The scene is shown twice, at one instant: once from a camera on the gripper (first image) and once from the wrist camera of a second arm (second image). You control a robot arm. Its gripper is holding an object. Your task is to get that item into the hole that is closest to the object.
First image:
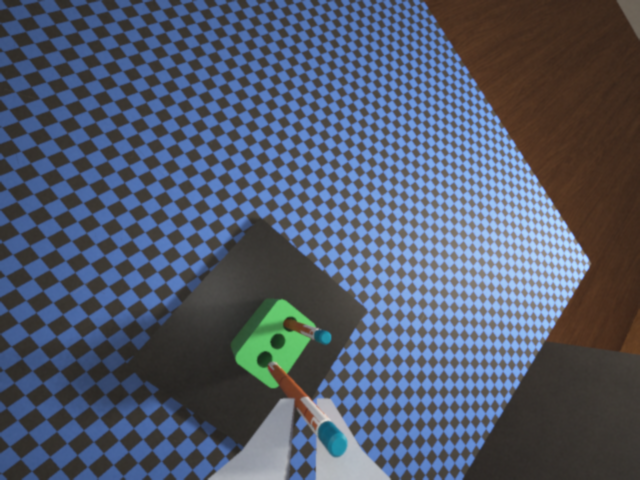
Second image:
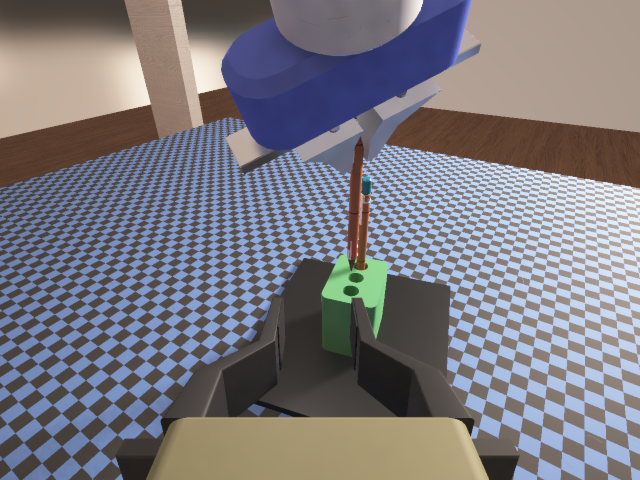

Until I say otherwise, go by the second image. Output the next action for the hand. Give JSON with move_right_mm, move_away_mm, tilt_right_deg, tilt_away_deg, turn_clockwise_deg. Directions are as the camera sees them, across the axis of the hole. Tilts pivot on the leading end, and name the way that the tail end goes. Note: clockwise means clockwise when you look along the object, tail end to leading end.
{"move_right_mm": 0.5, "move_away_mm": -1.0, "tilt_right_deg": 0, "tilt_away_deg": 0, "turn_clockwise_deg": 0}
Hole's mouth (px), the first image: [264, 359]
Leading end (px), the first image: [269, 363]
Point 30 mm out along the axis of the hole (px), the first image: [272, 369]
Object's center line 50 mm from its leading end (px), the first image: [286, 383]
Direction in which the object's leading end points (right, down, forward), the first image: [-0.36, 0.17, 0.92]
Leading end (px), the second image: [351, 271]
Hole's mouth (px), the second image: [350, 290]
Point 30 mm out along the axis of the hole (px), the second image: [352, 258]
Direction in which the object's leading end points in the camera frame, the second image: [0.01, 0.84, 0.54]
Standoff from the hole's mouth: 18 mm
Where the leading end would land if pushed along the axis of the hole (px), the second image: [350, 289]
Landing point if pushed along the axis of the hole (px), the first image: [264, 357]
